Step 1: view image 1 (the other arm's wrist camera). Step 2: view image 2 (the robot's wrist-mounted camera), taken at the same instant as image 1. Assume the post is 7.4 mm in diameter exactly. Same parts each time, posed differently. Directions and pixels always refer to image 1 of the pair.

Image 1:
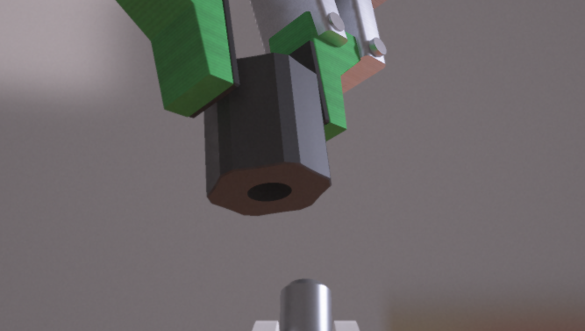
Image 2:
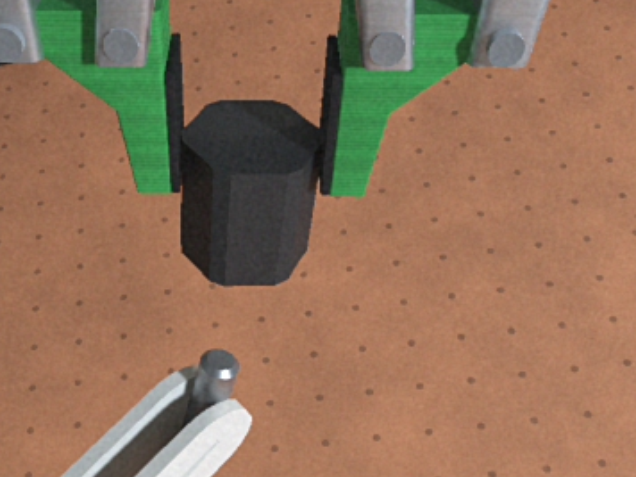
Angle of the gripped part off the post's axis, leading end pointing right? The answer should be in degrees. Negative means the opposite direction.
6
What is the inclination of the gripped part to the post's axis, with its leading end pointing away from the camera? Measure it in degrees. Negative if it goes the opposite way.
7
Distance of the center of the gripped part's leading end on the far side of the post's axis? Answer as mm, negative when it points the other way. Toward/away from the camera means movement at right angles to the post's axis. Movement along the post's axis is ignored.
5.9

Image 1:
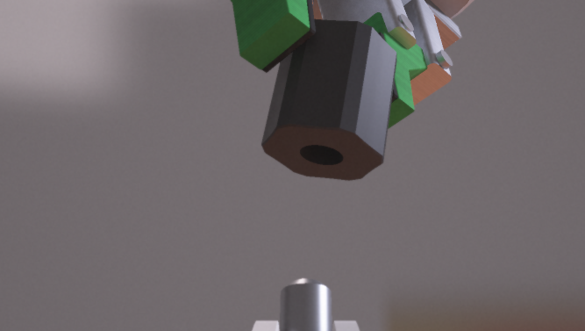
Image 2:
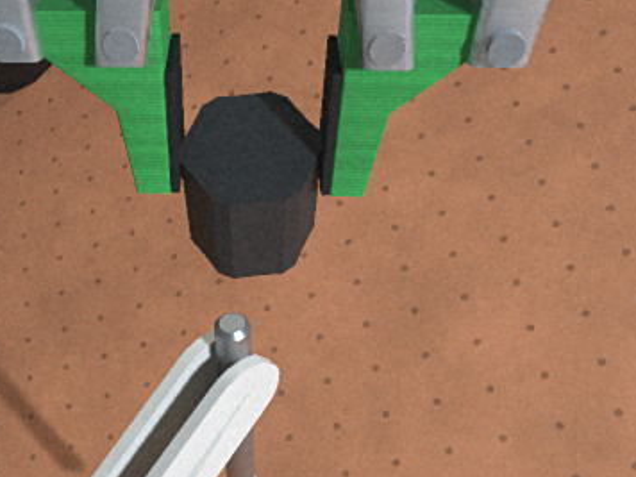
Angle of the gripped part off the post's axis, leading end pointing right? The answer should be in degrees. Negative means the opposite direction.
-10
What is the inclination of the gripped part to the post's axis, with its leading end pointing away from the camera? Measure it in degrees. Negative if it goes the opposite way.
9
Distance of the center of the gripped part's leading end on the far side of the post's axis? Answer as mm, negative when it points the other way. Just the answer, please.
3.4

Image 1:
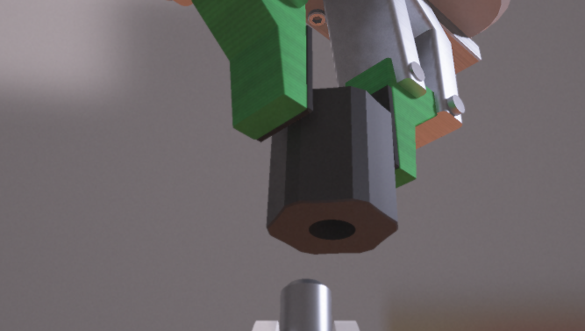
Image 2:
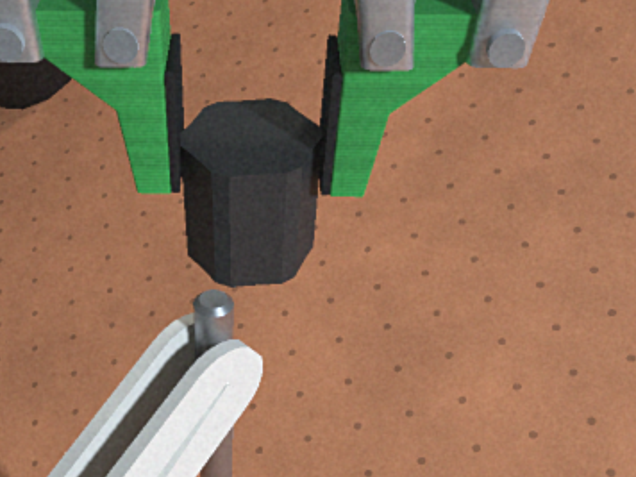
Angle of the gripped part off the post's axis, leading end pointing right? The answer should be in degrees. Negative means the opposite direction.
-1
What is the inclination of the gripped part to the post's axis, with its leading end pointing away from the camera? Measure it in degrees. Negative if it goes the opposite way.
2
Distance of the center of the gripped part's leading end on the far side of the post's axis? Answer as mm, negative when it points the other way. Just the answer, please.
4.8
